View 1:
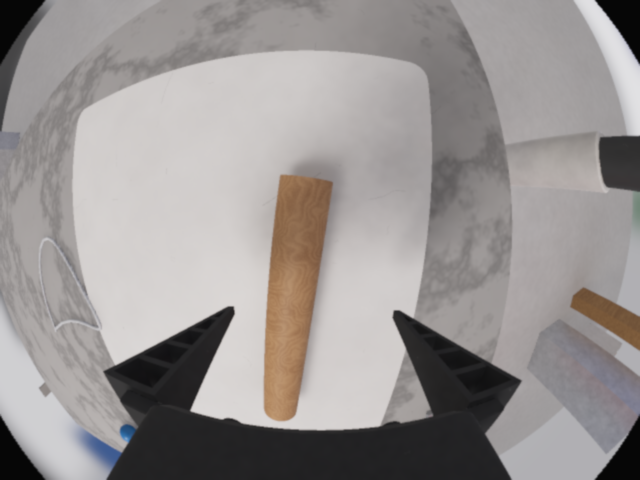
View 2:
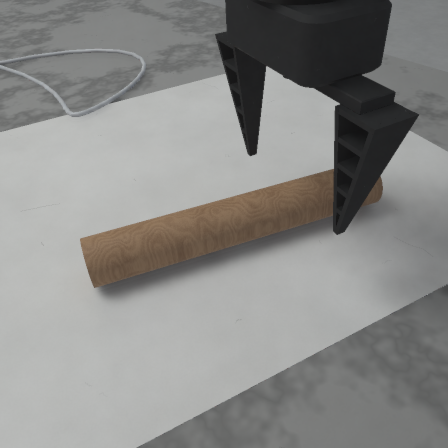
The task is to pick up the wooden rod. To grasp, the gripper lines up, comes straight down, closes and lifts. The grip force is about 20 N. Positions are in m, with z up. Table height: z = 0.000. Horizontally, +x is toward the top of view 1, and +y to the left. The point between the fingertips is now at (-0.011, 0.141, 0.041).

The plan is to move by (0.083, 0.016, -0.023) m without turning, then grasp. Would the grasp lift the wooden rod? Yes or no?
No
